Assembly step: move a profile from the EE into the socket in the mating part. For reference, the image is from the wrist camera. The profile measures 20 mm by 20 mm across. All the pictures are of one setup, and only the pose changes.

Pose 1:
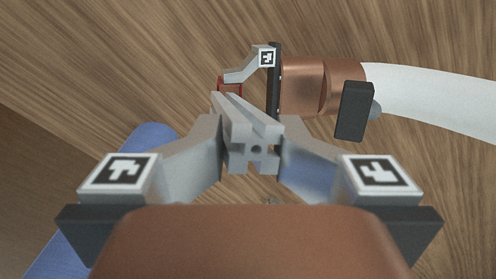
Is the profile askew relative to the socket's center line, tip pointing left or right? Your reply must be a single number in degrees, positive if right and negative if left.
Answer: -7
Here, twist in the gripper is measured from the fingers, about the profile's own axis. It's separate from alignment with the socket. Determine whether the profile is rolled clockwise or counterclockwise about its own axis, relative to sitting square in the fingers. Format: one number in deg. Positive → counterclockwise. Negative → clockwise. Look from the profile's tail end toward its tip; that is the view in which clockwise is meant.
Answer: -6
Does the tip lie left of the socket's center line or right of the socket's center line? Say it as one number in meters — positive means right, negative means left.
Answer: -0.0075
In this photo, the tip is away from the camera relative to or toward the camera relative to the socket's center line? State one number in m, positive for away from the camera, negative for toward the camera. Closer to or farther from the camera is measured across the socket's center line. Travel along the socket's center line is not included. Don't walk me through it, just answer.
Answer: -0.0008
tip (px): (221, 102)
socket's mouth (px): (229, 97)
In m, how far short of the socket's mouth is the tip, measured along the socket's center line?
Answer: Can't tell exactly from this far: roughly 0.0000 to 0.0250 m. A closer look would help.

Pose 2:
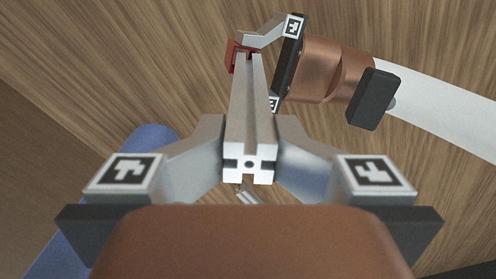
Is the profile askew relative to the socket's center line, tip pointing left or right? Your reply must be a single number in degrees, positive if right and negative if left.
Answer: 11
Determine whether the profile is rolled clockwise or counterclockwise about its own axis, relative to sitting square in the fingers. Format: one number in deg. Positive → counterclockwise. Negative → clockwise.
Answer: -3
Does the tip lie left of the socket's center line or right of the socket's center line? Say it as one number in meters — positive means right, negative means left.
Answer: 0.0018
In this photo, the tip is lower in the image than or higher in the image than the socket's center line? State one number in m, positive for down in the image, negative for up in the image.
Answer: 0.0006
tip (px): (248, 65)
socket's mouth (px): (244, 62)
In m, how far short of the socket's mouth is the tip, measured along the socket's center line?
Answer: Can't tell exactly from this far: roughly 0.0000 to 0.0130 m. A closer look would help.

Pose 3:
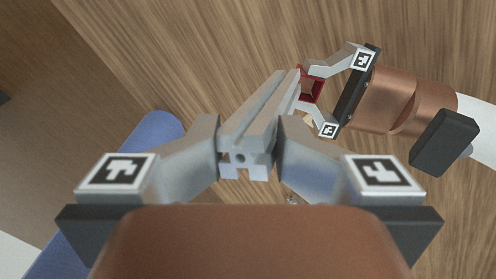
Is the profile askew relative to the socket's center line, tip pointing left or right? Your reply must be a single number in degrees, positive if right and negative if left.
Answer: 8
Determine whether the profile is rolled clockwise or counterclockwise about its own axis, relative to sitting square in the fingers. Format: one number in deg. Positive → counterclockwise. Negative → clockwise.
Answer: 9
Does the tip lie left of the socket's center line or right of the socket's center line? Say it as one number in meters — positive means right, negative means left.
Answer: -0.0150
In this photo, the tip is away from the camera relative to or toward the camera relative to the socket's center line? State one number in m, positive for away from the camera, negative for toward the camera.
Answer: -0.0167
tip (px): (288, 81)
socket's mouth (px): (307, 89)
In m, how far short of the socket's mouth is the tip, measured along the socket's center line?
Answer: Can't tell exactly from this far: roughly 0.0000 to 0.0200 m. A closer look would help.
